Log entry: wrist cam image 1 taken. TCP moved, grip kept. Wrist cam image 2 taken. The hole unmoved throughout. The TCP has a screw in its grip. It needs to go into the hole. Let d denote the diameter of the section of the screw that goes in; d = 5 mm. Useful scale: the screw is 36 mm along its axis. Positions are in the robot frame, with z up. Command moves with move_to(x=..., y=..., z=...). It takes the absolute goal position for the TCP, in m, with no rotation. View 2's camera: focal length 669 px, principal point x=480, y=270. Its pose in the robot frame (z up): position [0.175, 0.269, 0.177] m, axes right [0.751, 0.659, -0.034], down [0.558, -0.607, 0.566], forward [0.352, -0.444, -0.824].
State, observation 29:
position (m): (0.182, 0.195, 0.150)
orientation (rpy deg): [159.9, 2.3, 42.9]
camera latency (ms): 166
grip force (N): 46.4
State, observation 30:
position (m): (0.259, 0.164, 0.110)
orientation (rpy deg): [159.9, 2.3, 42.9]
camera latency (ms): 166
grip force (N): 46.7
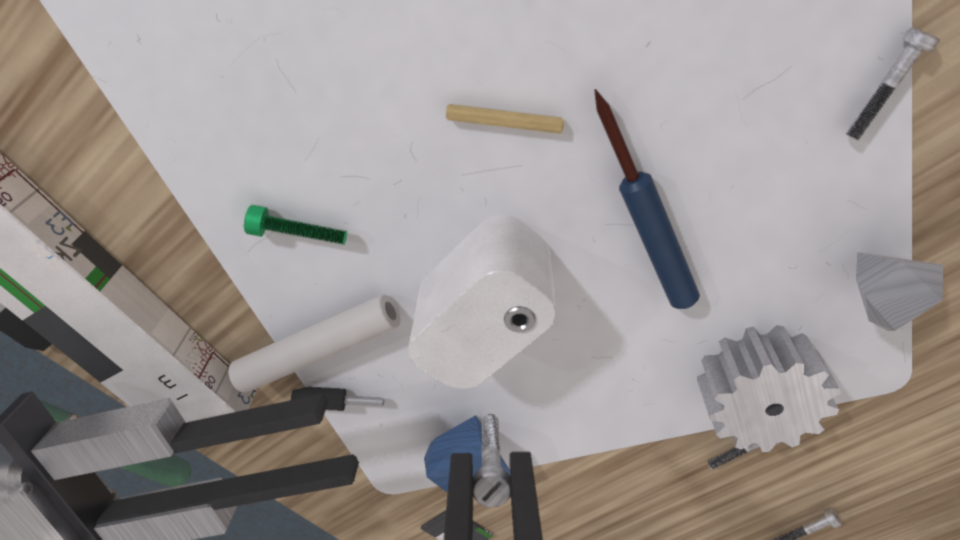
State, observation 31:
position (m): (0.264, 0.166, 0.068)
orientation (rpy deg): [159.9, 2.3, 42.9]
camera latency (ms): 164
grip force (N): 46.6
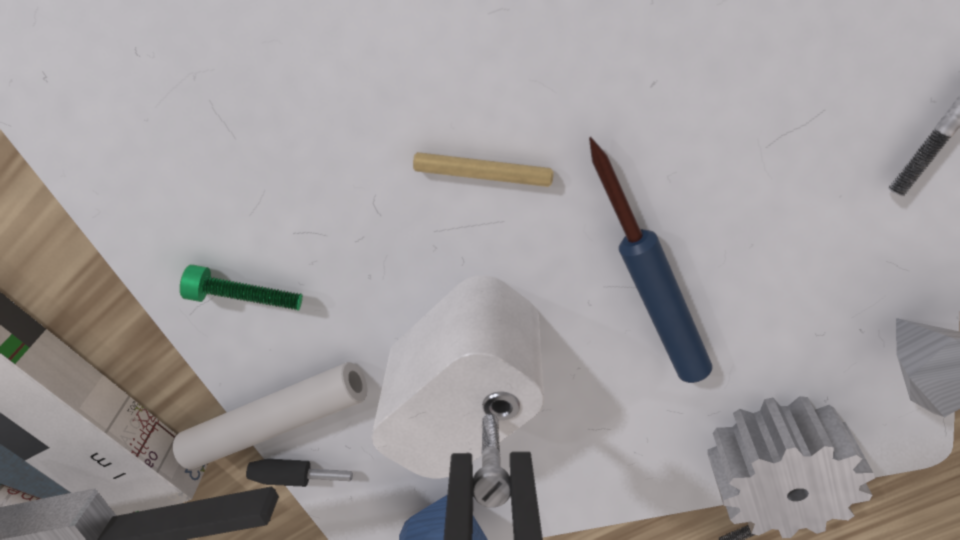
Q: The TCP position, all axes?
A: (0.264, 0.166, 0.068)

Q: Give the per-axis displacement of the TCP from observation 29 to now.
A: (0.082, -0.029, -0.082)
